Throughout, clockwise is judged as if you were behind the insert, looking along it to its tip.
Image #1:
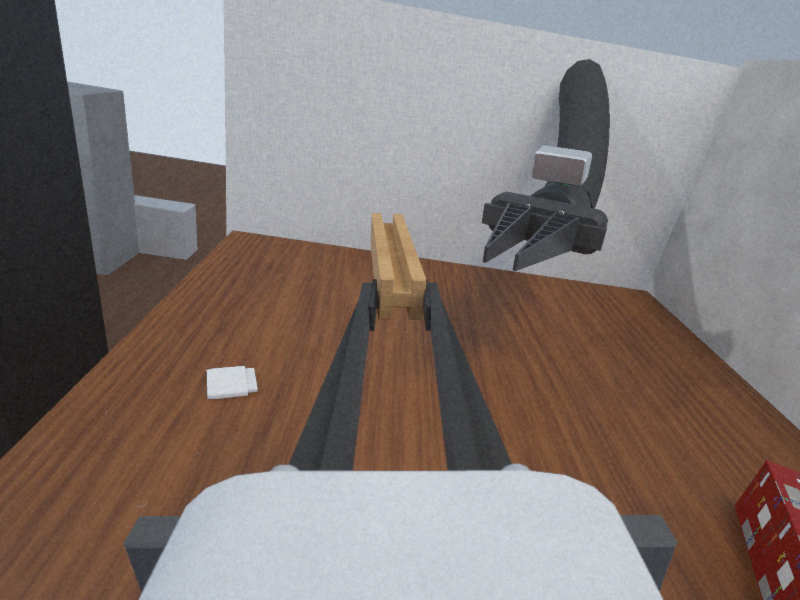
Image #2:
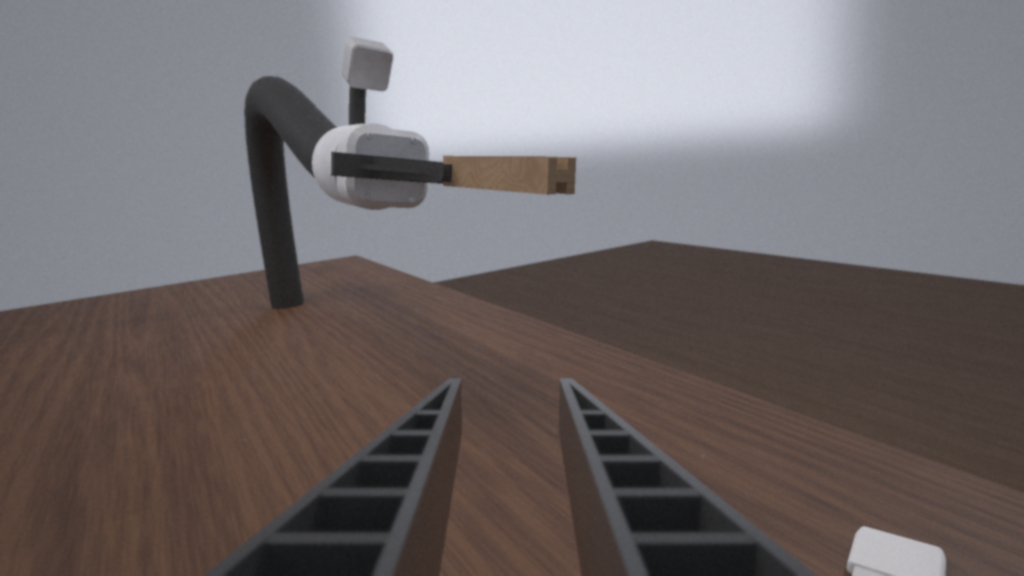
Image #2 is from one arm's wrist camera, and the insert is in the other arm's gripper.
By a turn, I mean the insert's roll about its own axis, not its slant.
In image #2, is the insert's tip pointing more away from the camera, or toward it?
Toward

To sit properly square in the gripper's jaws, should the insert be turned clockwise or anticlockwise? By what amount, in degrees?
4 degrees anticlockwise

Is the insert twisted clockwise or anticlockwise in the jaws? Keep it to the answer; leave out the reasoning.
Clockwise

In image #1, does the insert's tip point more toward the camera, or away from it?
Away
